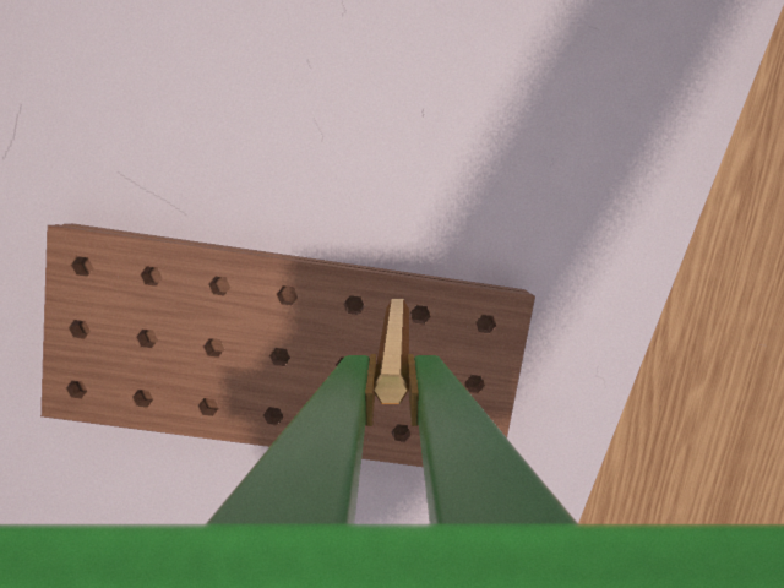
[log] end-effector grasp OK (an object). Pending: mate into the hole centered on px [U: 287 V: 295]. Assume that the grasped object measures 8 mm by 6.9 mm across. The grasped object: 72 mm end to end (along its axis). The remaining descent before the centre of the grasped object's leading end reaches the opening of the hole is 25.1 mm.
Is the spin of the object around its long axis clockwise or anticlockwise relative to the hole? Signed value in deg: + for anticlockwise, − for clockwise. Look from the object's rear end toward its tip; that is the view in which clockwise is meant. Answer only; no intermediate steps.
+8
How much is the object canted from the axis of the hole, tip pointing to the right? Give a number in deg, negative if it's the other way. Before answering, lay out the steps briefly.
Tip at (397, 308)
50 mm back along its center line: (393, 356)
If it were straight, that would be at (402, 348)
The difference has a component of 8.8 px to the left
At about 3.96 px/mm, that's 8.8 / 3.96 = 2.2 mm
Its rear end leans asin(2.2 / 50) = 3° that way, so its tip points to the right
Answer: +3
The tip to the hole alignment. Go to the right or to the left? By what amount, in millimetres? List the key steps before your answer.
Tip at (397, 308), hole at (287, 295)
Gap along the axis ≈ 25.1 mm
Pushed straight in, it lands at (396, 295)
Its miss has a component of 109.1 px to the right
Scale that way ≈ 2.55 px/mm
Offset = 109.1 / 2.55 = 42.8 mm
Answer: Left, 42.8 mm
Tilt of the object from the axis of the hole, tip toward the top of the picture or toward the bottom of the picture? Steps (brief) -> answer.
Tip at (397, 308)
50 mm back along its center line: (393, 356)
If it were straight, that would be at (402, 348)
The difference has a component of 7.5 px toward the bottom of the picture
At about 3.82 px/mm, that's 7.5 / 3.82 = 2.0 mm
Its rear end leans asin(2.0 / 50) = 2° that way, so its tip points toward the top of the picture
Answer: Up
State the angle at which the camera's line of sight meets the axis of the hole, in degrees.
15°
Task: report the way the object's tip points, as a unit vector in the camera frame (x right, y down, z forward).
[0.03, -0.22, 0.98]
